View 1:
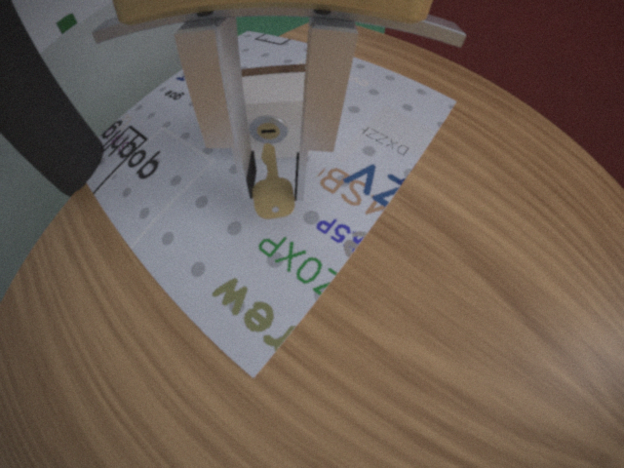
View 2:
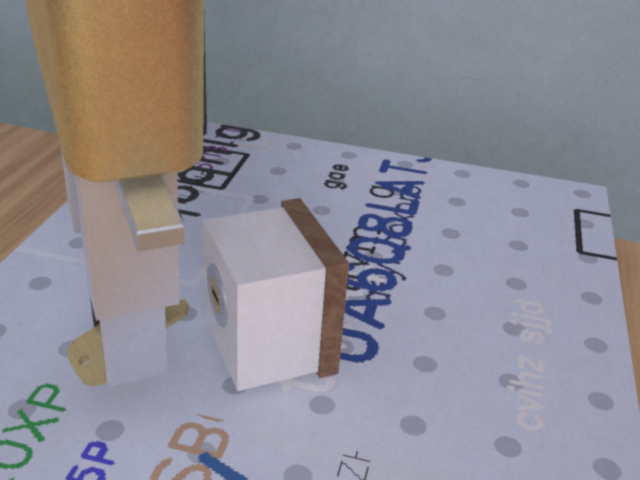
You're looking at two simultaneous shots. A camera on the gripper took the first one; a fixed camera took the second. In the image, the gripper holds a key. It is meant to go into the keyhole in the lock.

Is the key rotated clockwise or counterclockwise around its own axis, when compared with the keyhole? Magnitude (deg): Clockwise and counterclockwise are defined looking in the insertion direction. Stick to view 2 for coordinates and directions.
6.8 degrees clockwise
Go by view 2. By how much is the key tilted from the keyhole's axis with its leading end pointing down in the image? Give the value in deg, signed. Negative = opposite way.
-19.6
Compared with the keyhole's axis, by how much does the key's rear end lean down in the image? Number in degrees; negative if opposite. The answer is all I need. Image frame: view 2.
19.6
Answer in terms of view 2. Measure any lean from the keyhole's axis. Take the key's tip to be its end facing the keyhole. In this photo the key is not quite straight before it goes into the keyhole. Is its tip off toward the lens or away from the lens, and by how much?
Toward the lens, 3.4°
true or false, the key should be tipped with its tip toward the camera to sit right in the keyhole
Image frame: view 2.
false
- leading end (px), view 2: [187, 302]
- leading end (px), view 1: [266, 144]
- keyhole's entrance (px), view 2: [215, 295]
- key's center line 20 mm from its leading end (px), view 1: [270, 173]
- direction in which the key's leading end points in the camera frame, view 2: [0.82, -0.49, 0.29]
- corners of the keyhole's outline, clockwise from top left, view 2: [211, 285], [218, 299], [218, 306], [211, 291]
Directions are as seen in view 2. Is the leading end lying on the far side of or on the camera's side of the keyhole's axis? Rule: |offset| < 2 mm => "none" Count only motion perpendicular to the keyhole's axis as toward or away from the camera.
none
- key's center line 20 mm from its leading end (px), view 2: [140, 330]
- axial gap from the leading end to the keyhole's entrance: 11.2 mm
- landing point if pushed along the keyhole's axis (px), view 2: [215, 297]
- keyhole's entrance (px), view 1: [268, 131]
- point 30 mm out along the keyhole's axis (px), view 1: [262, 166]
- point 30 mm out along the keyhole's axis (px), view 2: [137, 310]
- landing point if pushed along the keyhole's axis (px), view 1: [268, 131]
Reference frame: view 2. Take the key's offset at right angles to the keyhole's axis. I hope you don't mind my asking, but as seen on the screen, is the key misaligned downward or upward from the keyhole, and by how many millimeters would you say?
Downward, 0.6 mm
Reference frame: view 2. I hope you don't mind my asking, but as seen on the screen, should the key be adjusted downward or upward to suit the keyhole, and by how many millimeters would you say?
Upward, 0.6 mm
